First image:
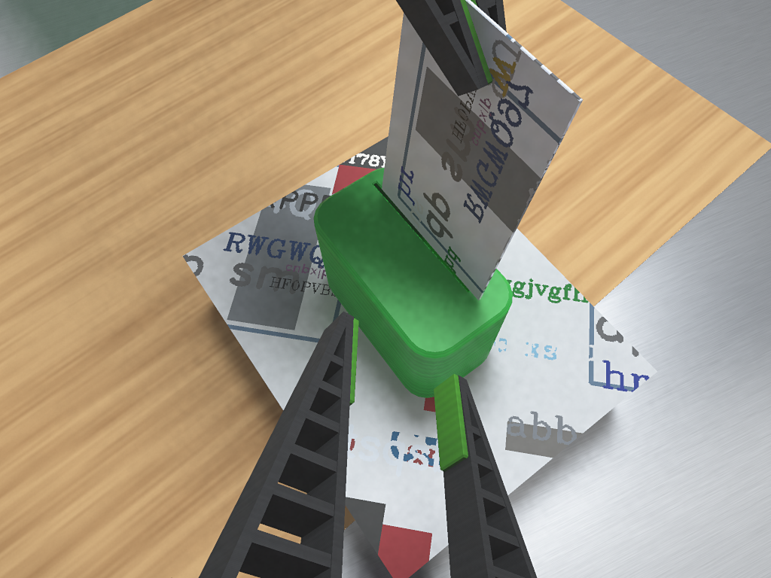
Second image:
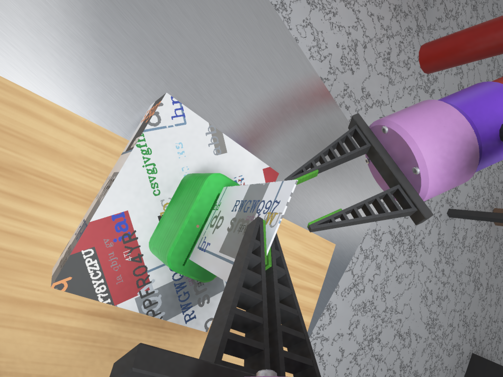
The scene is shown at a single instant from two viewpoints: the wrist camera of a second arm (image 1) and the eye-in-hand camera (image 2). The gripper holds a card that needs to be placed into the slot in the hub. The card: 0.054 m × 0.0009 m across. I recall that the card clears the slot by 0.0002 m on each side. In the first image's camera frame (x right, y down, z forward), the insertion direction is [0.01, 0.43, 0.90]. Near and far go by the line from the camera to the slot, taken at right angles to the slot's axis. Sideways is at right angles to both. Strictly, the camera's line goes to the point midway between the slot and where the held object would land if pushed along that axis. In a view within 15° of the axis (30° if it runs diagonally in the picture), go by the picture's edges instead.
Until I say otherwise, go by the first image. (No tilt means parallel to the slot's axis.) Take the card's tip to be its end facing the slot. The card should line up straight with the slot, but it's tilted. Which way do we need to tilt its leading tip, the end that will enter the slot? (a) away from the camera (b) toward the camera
a

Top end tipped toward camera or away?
away

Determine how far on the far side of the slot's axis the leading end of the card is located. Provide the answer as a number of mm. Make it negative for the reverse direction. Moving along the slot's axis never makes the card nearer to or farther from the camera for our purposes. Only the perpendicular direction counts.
-4

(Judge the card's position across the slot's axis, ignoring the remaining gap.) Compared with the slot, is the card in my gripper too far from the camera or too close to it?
It's too close to the camera.

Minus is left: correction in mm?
-3 mm

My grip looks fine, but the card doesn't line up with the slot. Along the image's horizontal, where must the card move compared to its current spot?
To the left of it.

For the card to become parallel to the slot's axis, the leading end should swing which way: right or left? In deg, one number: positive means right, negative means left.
+5
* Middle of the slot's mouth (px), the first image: (419, 233)
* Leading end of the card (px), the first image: (428, 241)
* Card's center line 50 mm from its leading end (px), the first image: (457, 140)
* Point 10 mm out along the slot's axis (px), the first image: (421, 218)
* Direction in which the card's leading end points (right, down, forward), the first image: [-0.08, 0.47, 0.88]
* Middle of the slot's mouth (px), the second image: (202, 228)
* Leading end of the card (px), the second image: (207, 222)
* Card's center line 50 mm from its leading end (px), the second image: (238, 228)
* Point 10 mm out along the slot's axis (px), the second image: (208, 230)
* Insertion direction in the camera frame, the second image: [-0.54, -0.04, 0.84]
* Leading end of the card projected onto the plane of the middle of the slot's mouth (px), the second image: (206, 221)
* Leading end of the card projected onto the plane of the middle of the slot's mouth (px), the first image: (428, 244)
